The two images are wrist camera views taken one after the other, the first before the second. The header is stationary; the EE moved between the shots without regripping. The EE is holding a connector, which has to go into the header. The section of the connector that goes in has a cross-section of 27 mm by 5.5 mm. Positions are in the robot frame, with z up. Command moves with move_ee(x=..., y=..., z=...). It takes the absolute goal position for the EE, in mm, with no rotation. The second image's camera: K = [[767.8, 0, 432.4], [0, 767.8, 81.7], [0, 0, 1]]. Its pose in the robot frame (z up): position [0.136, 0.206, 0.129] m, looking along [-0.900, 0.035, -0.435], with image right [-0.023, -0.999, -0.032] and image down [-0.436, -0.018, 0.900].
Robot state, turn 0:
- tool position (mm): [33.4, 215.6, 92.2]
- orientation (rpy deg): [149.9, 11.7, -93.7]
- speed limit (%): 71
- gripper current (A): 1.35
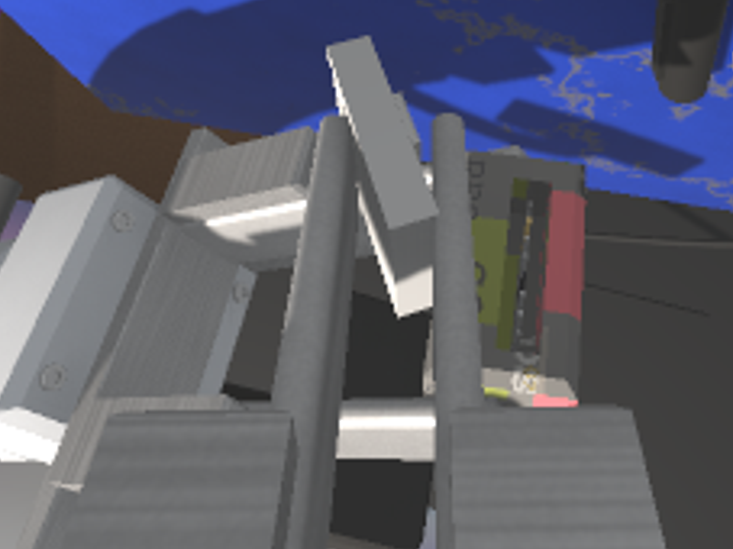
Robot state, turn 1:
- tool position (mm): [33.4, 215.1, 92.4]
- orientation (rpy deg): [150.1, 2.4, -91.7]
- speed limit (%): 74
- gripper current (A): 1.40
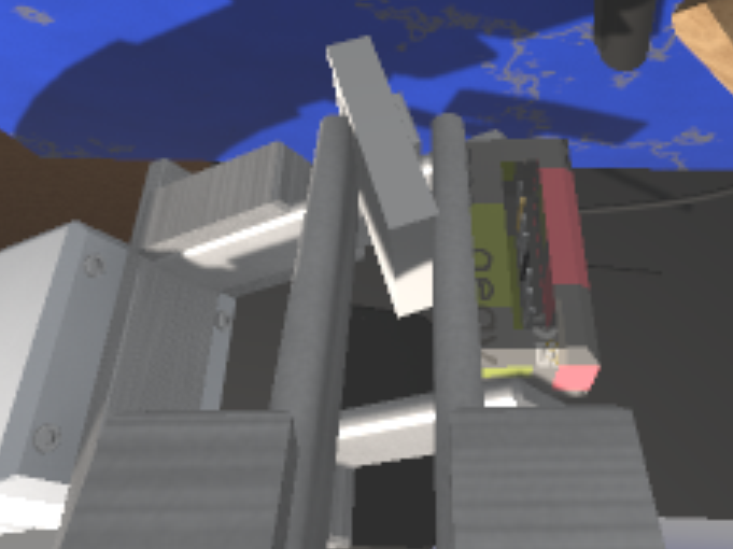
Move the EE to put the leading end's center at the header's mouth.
move_ee(x=33.2, y=193.9, z=92.9)

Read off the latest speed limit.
74%

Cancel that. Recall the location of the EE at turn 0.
[33.4, 215.6, 92.2]
